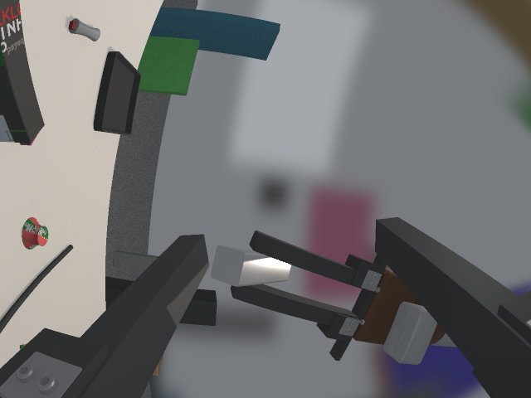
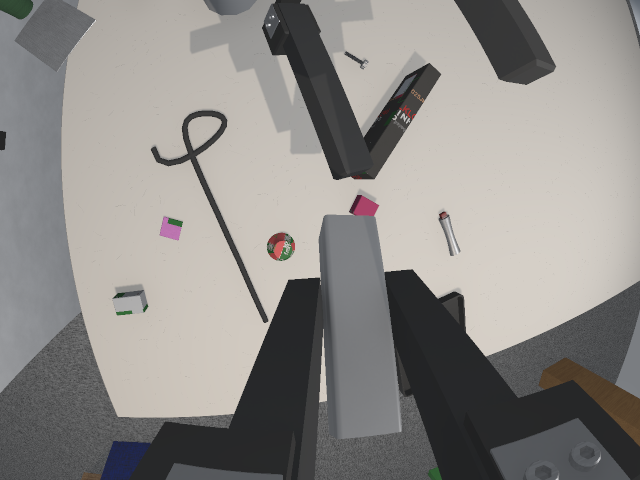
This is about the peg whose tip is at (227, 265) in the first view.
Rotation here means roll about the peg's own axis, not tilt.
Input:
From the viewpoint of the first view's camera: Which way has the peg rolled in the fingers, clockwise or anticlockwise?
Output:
Anticlockwise
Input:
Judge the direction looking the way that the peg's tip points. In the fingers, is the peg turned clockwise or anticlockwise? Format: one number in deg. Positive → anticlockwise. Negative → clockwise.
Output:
-11
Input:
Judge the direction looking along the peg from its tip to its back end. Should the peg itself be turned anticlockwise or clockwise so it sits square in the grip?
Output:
Clockwise
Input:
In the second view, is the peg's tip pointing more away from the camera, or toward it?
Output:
Away
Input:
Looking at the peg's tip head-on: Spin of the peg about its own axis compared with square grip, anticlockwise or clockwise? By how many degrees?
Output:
11 degrees anticlockwise
